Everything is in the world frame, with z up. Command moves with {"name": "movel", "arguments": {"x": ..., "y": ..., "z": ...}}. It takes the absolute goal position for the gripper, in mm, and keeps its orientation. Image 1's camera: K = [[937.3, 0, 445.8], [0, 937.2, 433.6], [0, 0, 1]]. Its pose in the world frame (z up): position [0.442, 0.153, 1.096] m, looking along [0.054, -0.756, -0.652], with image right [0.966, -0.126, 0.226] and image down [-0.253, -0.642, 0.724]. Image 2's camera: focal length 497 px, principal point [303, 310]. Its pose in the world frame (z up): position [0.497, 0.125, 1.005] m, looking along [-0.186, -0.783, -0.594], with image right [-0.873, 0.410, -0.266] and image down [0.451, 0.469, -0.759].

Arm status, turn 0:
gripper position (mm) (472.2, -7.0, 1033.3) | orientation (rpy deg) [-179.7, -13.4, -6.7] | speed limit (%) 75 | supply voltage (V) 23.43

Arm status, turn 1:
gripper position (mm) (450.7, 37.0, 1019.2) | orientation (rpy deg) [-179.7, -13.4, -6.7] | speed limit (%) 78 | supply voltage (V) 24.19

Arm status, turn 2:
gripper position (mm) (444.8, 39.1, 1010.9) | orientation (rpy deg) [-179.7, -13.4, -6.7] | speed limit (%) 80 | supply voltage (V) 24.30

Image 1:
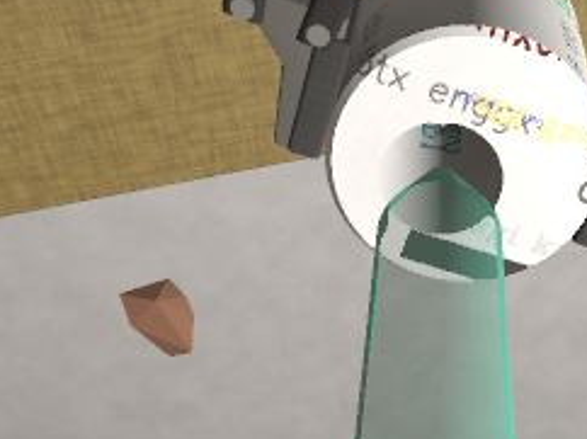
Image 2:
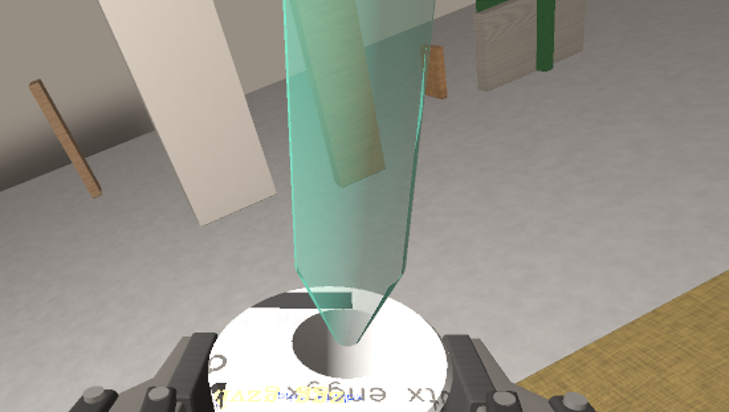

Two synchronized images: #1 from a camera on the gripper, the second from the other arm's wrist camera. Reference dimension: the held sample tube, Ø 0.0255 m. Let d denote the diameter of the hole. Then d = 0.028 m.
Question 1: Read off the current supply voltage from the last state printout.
24.30 V
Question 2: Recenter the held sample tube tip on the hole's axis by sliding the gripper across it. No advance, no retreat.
{"name": "movel", "arguments": {"x": 444.6, "y": 37.5, "z": 1011.0}}
